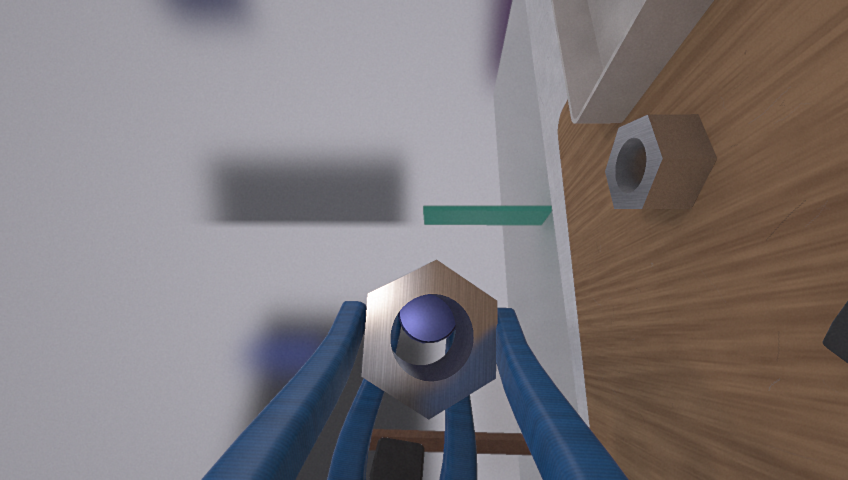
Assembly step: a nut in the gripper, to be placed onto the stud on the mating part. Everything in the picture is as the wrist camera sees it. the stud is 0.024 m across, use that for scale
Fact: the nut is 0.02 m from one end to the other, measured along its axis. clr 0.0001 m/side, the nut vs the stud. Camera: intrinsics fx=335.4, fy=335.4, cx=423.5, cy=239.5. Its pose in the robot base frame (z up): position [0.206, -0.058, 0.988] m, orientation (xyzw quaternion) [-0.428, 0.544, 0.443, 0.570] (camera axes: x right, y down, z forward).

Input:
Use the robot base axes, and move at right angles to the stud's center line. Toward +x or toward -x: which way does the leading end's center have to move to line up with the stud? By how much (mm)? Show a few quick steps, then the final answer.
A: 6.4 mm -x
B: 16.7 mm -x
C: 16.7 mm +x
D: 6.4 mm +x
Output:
Move to the right ≈ 3.0 mm, along [0.02, 0.08, -1.00]
Move toward the bottom of the picture ≈ -6.3 mm, along [-1.00, 0.00, -0.02]
x: 3.0 × 0.02 + -6.3 × -1.0 = 6.4 mm
Final answer: D
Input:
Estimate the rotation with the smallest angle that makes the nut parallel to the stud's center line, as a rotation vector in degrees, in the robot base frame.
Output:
[-7, 0, 5]
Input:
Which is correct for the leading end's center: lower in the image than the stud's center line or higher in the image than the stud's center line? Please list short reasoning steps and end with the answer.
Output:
Leading end at (421, 328), stud at (429, 310)
Gap along the axis ≈ 6.8 mm
Pushed straight on, it lands at (420, 328)
Its miss has a component of 17.6 px toward the bottom of the picture
Scale that way ≈ 2.8 px/mm
Offset = 17.6 / 2.8 = 6.3 mm
Final answer: Lower
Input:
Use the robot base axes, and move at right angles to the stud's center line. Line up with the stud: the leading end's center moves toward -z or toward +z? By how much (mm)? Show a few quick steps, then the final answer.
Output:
Move to the right ≈ 3.0 mm, along [0.02, 0.08, -1.00]
Move toward the bottom of the picture ≈ -6.3 mm, along [-1.00, 0.00, -0.02]
z: 3.0 × -1.0 + -6.3 × -0.02 = -2.9 mm
Final answer: 2.9 mm -z
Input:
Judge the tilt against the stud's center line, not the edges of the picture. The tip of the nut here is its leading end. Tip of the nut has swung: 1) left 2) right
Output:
1
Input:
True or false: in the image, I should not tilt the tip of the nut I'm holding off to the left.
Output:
True
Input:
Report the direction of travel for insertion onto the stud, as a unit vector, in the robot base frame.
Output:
[0.00, 1.00, 0.08]
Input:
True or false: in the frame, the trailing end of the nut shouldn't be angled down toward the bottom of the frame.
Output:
True
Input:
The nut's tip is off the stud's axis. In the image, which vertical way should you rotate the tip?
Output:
Down
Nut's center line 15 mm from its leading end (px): (429, 334)
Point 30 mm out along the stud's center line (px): (435, 306)
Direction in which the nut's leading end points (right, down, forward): [-0.17, 0.14, 0.98]
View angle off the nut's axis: 11°
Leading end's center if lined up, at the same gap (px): (430, 309)
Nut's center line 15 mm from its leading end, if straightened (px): (423, 329)
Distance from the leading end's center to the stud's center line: 7.0 mm
